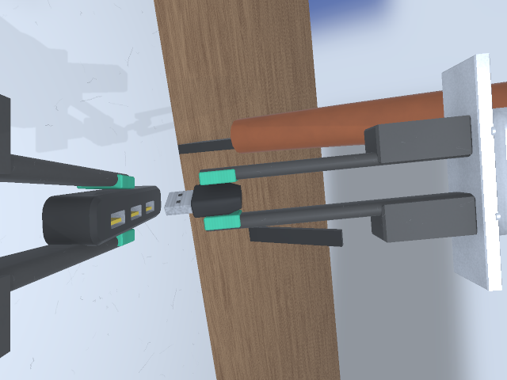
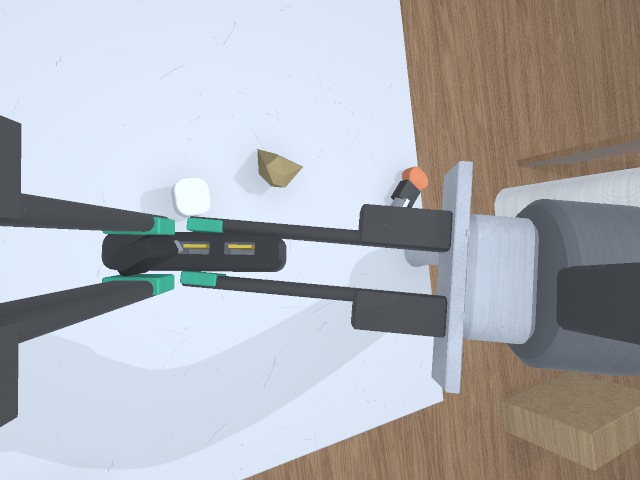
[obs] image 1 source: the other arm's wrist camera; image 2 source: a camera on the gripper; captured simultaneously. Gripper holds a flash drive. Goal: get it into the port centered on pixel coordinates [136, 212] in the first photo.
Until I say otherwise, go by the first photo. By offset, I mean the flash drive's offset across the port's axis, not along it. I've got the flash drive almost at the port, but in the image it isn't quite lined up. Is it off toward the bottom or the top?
top

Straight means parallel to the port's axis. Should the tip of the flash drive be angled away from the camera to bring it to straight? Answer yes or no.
no

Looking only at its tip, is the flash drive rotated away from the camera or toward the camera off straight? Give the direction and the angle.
Away from the camera, 3°

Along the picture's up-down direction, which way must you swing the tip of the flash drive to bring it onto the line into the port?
Upward

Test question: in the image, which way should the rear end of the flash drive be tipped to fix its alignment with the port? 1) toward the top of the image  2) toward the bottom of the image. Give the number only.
2

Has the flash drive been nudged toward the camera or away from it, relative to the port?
Away from it
